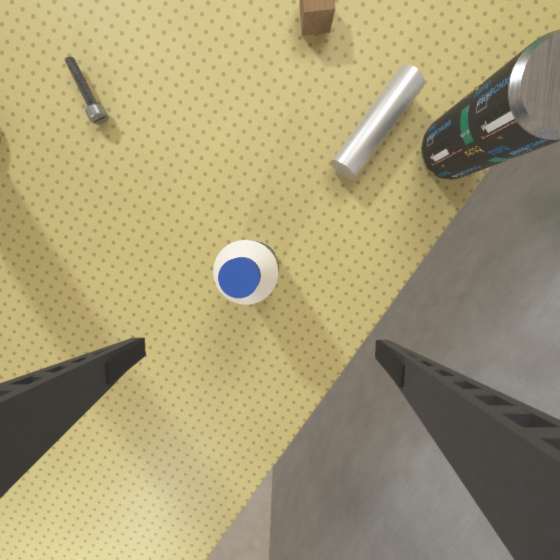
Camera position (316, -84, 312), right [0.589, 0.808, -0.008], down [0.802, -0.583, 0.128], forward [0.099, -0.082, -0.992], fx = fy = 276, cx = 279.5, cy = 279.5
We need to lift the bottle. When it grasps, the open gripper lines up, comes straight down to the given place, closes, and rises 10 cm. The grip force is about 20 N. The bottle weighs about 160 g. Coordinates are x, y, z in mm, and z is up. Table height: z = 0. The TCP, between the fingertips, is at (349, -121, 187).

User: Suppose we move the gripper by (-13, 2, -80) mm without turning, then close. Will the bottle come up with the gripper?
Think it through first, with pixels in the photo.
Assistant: Open fingertips: (188, 293) and (332, 294)
Their height above the table: 107 mm
Way in: clear.
The fingers overlap it by 18 mm from their tips.
They only catch its edge, so the first finger pushes it aside.
Answer: No
